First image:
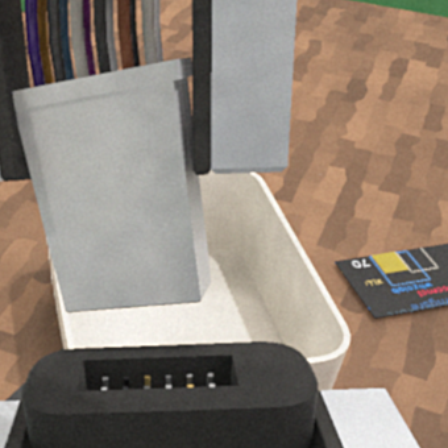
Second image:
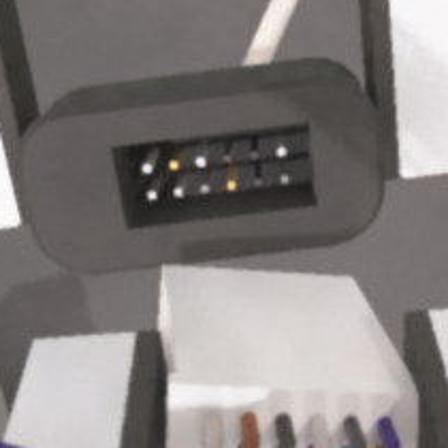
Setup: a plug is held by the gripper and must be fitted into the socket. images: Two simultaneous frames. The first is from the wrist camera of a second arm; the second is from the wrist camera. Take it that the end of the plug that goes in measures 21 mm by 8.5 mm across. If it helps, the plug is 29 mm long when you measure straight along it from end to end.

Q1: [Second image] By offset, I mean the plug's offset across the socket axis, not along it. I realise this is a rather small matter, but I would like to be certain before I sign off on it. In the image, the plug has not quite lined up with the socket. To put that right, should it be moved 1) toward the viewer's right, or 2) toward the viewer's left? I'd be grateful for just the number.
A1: 2

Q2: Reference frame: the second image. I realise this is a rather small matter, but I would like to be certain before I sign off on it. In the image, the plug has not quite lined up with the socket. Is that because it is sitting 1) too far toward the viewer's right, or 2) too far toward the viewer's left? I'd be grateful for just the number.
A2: 1

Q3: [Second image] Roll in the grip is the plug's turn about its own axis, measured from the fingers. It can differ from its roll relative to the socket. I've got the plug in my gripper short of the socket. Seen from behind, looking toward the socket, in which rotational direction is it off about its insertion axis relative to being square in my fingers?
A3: Clockwise

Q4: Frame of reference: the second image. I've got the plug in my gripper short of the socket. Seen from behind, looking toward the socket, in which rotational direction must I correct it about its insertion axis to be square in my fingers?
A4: Counter-clockwise

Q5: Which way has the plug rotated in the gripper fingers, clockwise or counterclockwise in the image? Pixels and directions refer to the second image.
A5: Clockwise

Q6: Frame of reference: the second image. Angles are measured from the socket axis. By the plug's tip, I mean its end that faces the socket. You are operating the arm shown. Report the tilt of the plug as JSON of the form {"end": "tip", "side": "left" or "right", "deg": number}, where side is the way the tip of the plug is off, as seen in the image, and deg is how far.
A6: {"end": "tip", "side": "left", "deg": 7.6}

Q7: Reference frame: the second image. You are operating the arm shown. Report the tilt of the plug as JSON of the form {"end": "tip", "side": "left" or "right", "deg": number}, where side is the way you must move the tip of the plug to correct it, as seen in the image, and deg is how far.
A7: {"end": "tip", "side": "right", "deg": 7.6}

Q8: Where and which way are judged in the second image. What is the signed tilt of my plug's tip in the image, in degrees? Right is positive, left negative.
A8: -7.6°

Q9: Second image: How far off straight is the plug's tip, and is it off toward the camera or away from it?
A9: 1.8°, toward the camera

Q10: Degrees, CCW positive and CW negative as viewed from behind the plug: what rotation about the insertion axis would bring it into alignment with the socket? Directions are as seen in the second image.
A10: 13.5°

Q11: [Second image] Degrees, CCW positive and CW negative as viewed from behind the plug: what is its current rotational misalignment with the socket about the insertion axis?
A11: -13.5°

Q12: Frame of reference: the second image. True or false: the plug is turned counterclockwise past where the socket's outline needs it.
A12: False

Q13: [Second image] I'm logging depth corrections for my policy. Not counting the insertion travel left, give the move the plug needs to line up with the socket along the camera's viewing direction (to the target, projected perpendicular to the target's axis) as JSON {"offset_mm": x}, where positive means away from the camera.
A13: {"offset_mm": -12.6}

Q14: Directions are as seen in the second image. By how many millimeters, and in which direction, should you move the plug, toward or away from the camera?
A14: 12.6 mm toward the camera

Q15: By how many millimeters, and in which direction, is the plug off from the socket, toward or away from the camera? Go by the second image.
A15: 12.6 mm away from the camera
